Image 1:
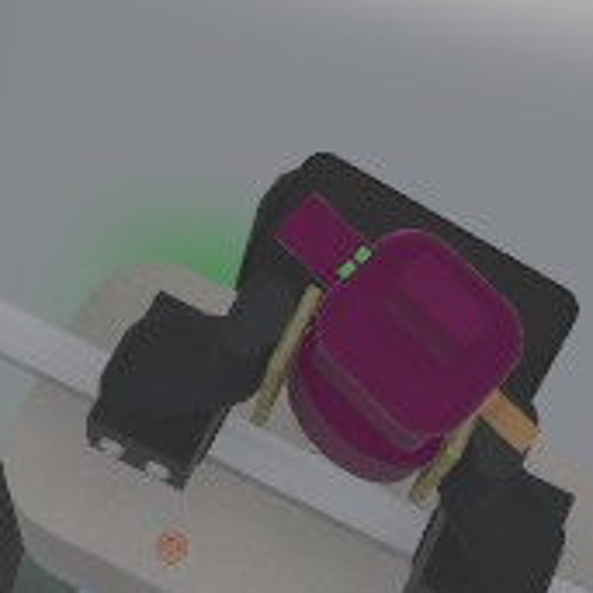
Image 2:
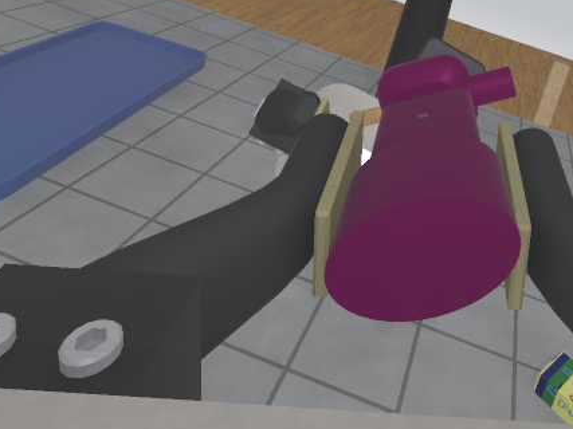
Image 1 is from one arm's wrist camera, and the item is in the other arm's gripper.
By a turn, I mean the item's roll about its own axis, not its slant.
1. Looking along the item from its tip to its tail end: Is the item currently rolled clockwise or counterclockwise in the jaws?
Clockwise
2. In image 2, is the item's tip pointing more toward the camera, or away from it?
Away
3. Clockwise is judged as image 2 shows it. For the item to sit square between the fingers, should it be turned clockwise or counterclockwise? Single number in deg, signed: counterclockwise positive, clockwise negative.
-18.1
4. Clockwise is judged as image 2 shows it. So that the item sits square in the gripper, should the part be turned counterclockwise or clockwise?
Clockwise
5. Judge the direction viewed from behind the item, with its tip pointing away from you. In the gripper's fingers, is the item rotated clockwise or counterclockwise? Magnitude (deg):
Counterclockwise, 18.1°
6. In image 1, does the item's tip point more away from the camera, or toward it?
Toward
